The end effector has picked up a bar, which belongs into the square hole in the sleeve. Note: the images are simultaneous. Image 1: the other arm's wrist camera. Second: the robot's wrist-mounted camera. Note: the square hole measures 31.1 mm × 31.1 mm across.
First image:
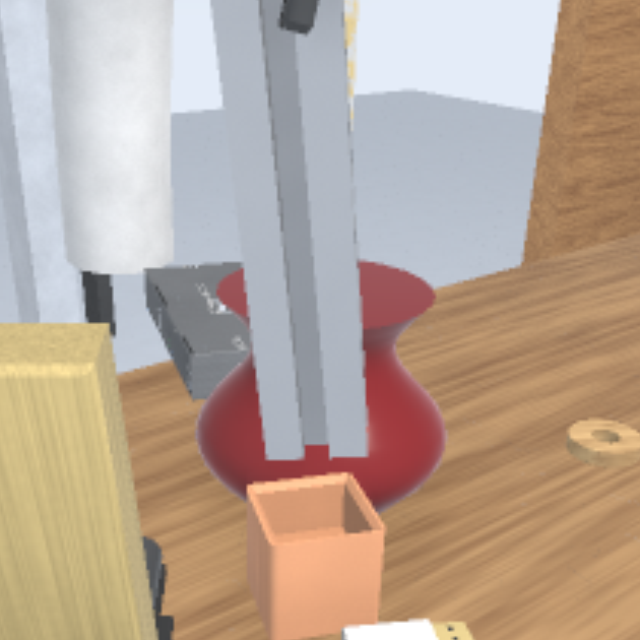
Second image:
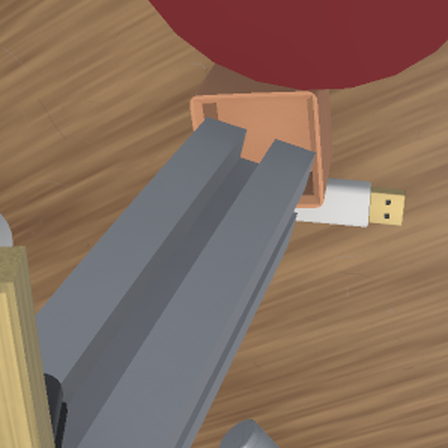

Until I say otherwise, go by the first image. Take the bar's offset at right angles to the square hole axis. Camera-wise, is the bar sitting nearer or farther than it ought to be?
farther
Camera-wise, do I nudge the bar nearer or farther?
nearer
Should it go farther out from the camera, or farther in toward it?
Farther in toward the camera, 2.2 mm.
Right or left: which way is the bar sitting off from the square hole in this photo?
right
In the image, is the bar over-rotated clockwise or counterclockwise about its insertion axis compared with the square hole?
clockwise
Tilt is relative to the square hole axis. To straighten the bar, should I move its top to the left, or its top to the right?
Top to the right
